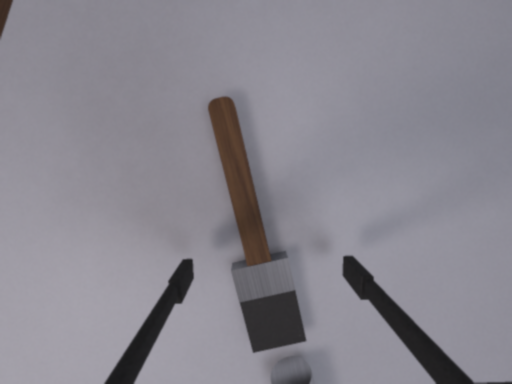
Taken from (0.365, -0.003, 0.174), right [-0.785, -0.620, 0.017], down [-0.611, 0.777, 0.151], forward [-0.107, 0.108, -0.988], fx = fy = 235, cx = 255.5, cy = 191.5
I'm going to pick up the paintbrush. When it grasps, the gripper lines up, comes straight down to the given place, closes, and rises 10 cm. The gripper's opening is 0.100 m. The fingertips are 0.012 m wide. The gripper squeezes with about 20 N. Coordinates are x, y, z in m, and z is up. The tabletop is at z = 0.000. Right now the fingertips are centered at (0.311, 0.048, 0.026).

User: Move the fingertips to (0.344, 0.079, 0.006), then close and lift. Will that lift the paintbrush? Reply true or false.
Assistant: false

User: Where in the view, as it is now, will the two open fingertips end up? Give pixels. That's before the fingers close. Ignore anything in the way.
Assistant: (139, 261) and (272, 259)

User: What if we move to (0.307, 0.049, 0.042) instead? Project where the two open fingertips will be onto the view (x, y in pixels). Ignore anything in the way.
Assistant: (190, 286) and (354, 283)

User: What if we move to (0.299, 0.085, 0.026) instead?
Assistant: (176, 318) and (320, 315)
